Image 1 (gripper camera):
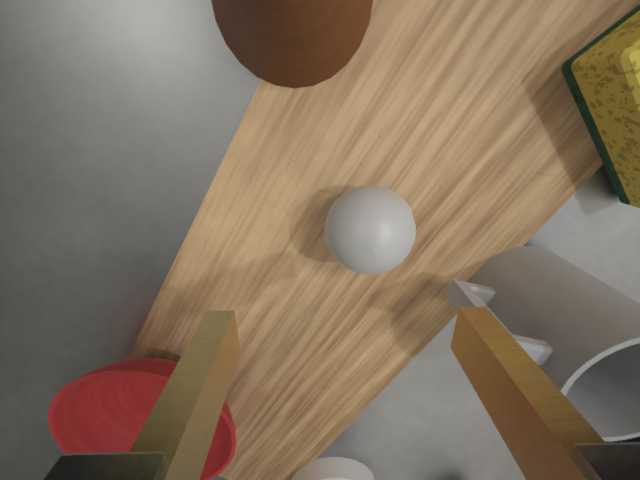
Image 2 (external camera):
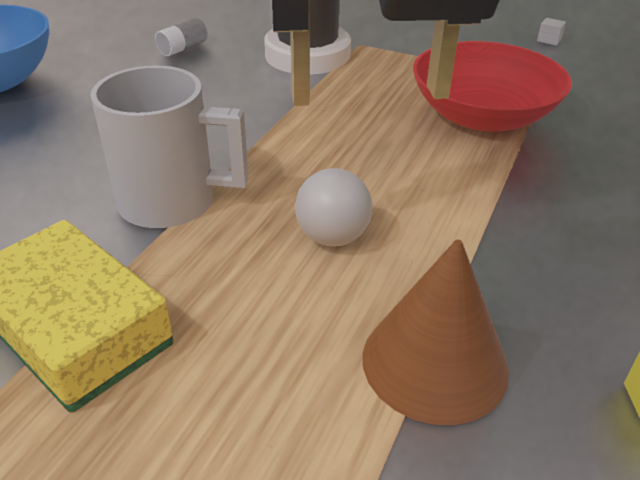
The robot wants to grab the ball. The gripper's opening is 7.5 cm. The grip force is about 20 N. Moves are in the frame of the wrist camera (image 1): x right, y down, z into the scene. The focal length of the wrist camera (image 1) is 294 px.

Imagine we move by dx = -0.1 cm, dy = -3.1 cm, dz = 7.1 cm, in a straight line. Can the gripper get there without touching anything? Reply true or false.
false

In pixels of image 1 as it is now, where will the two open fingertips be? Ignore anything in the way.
(269, 240) and (396, 238)
